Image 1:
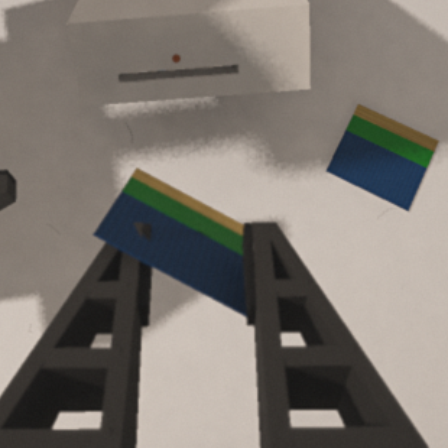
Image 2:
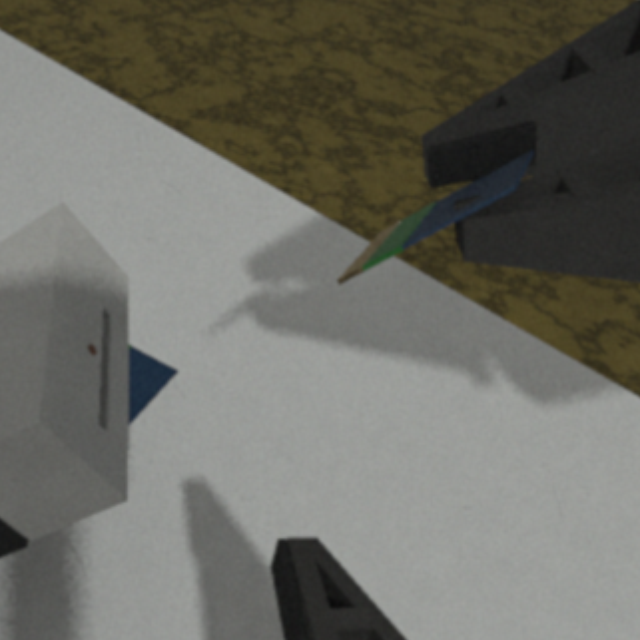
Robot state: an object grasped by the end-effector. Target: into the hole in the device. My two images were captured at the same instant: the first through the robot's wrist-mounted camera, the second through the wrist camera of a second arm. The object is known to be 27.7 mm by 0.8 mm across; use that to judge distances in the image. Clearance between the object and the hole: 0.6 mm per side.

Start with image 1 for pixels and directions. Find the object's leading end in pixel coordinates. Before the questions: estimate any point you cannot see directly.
(200, 203)
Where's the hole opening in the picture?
(178, 74)
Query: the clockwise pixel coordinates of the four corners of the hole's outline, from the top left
(117, 74), (237, 65), (238, 73), (119, 82)
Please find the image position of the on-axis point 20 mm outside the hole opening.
(175, 112)
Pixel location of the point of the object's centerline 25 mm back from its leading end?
(173, 276)
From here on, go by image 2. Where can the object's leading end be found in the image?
(361, 256)
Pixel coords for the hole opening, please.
(105, 365)
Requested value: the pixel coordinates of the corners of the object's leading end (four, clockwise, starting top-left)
(380, 232), (382, 236), (340, 284), (337, 279)
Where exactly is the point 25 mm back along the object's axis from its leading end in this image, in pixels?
(523, 167)
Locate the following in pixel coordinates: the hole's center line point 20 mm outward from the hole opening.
(207, 313)
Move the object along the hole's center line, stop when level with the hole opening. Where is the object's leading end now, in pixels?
(130, 371)
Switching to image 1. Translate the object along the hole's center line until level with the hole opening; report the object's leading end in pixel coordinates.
(200, 99)
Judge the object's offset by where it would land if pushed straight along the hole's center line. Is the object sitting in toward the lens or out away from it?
out
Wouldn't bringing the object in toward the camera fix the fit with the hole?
Yes
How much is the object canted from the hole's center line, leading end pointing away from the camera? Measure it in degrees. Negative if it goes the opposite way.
+9
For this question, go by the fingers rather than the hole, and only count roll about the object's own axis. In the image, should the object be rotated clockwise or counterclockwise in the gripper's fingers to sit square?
counterclockwise
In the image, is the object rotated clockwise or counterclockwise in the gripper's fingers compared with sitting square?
clockwise
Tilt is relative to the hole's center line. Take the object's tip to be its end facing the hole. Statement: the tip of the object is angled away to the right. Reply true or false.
true
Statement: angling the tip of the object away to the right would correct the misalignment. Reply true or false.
false
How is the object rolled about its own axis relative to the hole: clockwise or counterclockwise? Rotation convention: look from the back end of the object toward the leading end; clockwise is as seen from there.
Clockwise
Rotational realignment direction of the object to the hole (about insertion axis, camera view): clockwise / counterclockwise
counterclockwise
